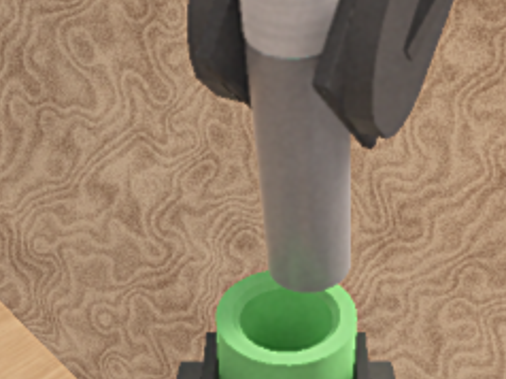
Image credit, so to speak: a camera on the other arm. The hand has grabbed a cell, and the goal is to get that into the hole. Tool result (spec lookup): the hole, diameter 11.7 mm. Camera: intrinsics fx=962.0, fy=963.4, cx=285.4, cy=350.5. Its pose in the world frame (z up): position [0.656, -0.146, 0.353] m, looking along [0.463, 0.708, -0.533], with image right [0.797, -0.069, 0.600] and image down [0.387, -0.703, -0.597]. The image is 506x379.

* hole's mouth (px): [286, 314]
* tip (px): [309, 264]
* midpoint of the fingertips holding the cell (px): [291, 108]
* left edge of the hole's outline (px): [239, 313]
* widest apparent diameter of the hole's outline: 94 px
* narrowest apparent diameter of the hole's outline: 64 px
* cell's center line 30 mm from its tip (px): [298, 56]
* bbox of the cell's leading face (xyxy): [269, 236, 349, 293]
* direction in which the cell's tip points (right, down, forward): [0.06, 0.64, 0.77]
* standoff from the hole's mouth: 2.9 mm
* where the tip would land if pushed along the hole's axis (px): [308, 282]
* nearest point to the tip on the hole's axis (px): [286, 296]
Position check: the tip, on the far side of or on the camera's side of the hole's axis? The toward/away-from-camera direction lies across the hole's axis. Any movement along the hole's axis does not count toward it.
far side
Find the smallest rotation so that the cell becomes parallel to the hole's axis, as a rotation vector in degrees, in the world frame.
[-4, 4, -3]
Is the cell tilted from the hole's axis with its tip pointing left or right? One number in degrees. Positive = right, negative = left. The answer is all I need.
3
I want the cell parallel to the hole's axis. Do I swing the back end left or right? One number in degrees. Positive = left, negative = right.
-3
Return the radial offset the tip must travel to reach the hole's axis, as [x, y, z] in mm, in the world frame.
[-2.6, -5.8, -2.0]
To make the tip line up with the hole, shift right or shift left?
left
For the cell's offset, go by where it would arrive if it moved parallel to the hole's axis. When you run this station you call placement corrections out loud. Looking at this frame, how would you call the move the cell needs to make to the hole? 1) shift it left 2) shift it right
1
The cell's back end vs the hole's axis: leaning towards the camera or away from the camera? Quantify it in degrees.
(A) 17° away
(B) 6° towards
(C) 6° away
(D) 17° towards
B
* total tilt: 7°
